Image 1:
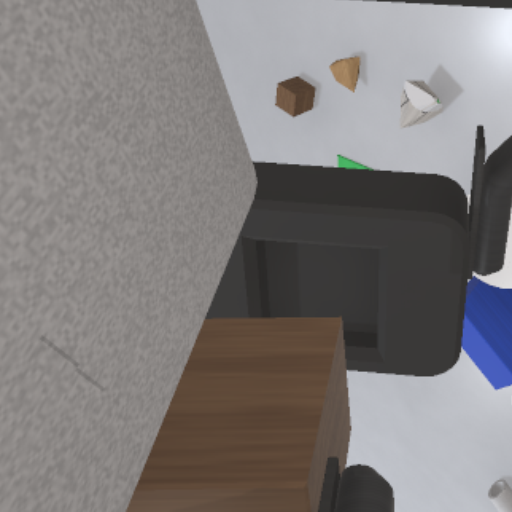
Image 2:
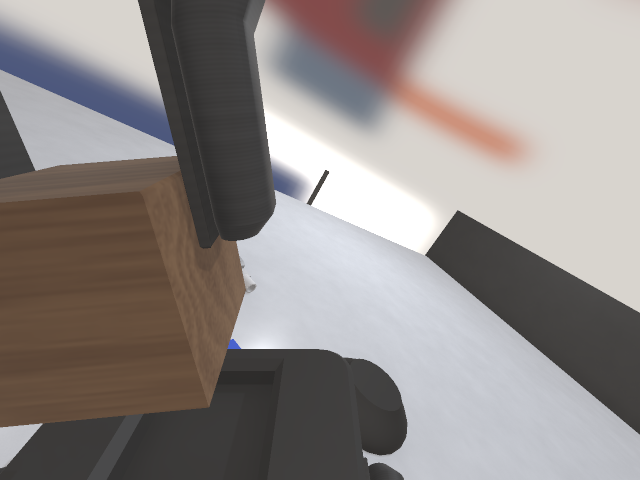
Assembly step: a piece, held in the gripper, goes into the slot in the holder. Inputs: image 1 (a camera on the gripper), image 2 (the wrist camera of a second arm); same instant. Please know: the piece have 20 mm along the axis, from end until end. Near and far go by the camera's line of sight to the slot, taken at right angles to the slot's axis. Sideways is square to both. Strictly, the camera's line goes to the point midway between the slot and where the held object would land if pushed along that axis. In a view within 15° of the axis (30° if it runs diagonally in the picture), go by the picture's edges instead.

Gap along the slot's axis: 21.4 mm
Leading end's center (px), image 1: (273, 375)
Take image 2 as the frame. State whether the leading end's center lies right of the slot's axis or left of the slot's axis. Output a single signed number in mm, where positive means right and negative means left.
-3.5
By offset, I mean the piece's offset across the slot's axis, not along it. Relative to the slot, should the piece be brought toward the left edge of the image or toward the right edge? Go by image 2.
It should be brought toward the right edge.
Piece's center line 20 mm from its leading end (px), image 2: (88, 176)
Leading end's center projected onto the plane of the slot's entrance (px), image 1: (317, 274)
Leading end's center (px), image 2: (151, 343)
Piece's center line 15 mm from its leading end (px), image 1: (231, 497)
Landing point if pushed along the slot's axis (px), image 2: (184, 453)
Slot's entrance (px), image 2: (200, 416)
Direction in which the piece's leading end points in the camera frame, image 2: [0.07, 0.91, 0.40]
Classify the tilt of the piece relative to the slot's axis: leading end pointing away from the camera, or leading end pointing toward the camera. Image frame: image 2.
Toward
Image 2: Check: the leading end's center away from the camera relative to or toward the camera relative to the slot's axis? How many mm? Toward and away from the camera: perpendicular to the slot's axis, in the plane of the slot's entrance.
Toward, 4.7 mm
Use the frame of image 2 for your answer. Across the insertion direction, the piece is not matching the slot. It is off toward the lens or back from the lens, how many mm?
Toward the lens, 4.7 mm.
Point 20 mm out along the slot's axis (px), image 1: (276, 399)
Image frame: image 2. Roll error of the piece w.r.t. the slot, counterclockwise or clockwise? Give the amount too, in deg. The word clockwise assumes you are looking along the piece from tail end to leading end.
Counterclockwise, 3°
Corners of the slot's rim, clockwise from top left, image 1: (251, 245), (377, 254), (375, 355), (260, 345)
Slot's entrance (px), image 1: (316, 302)
